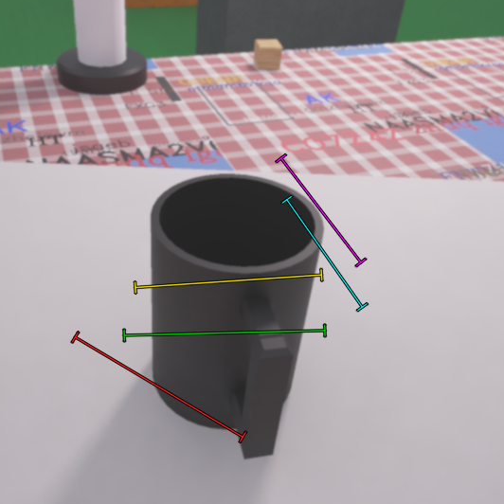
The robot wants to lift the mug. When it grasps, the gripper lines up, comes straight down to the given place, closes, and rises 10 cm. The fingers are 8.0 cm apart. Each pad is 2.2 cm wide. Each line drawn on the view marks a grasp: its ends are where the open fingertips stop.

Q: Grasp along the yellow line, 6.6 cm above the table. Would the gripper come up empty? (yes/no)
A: no
